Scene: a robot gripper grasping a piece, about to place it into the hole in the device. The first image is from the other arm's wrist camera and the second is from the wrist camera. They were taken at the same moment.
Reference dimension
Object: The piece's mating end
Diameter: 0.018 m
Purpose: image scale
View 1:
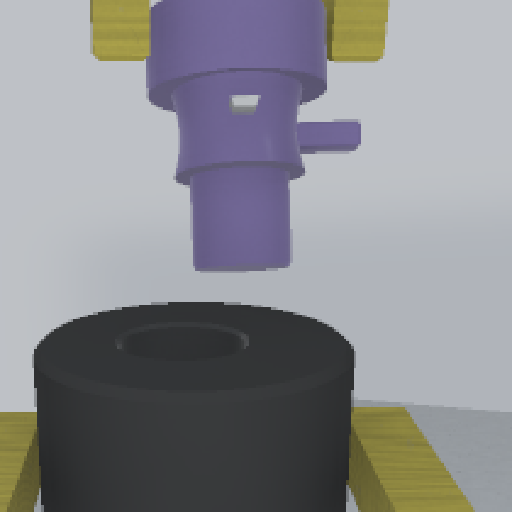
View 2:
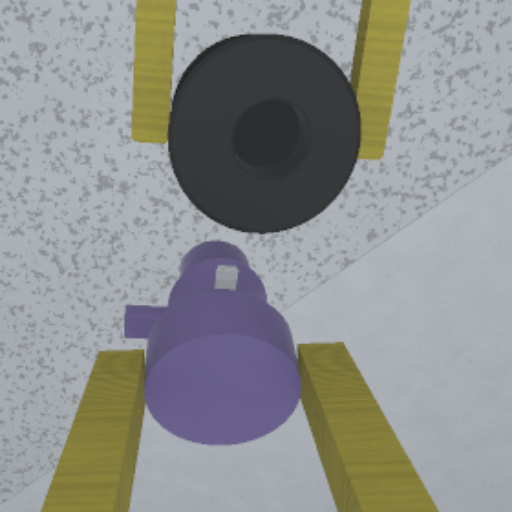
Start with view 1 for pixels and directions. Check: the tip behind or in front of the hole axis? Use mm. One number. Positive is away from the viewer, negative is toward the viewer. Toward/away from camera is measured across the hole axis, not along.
33.1
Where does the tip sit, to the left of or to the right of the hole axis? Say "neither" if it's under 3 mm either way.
right
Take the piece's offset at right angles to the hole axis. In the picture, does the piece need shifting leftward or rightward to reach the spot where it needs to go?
It needs shifting leftward.
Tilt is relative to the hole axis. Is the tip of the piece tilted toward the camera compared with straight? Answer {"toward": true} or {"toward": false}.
{"toward": true}
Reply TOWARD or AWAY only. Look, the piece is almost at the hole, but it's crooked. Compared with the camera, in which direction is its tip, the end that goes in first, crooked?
TOWARD
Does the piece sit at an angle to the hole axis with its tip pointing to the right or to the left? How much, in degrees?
right, 2°
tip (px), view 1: (242, 268)
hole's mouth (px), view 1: (182, 339)
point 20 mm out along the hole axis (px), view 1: (181, 205)
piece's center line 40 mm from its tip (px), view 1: (235, 46)
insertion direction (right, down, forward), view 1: [0.01, 0.95, 0.32]
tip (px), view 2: (214, 268)
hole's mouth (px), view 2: (271, 140)
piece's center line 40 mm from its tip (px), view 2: (221, 376)
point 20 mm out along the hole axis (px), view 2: (282, 153)
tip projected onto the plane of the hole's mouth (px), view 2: (214, 264)
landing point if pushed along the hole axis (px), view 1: (242, 288)
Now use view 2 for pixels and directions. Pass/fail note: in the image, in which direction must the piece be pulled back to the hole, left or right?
Right
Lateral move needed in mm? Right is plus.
13.9 mm
